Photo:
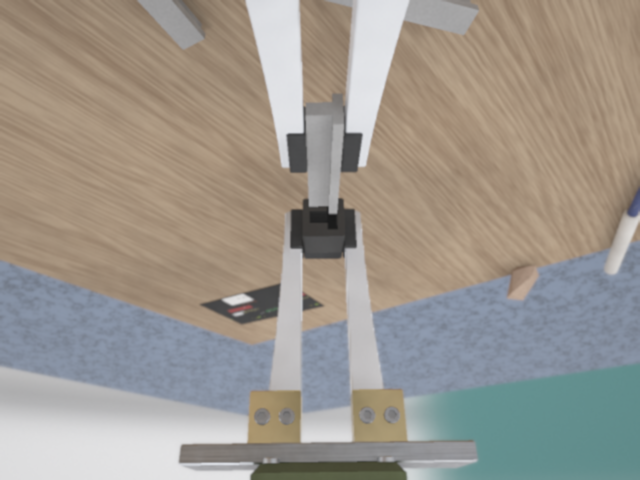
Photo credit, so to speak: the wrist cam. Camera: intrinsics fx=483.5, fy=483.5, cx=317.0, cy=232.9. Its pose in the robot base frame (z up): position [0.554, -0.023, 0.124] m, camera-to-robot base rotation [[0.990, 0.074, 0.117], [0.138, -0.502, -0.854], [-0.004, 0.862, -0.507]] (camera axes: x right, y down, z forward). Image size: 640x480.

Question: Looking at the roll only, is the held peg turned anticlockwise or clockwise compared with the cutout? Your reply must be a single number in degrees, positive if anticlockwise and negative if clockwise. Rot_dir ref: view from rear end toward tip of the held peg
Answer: 0
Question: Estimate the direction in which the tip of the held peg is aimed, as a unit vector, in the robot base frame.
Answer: [0.14, -0.98, -0.12]
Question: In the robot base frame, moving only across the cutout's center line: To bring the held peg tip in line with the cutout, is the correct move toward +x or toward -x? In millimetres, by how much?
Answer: 0 mm
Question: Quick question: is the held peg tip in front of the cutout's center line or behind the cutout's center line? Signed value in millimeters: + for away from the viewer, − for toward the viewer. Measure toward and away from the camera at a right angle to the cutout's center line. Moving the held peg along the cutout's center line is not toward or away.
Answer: -2
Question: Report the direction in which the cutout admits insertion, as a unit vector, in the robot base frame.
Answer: [0.14, -0.98, -0.12]
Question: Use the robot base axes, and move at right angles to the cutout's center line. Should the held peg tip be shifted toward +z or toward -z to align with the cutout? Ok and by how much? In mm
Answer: -z, 2 mm
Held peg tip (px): (322, 200)
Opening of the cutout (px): (323, 216)
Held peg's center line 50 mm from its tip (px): (324, 109)
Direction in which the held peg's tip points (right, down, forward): [0.00, 0.40, 0.92]
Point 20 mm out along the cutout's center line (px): (324, 191)
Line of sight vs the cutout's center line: 26 degrees
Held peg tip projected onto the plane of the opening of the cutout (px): (322, 222)
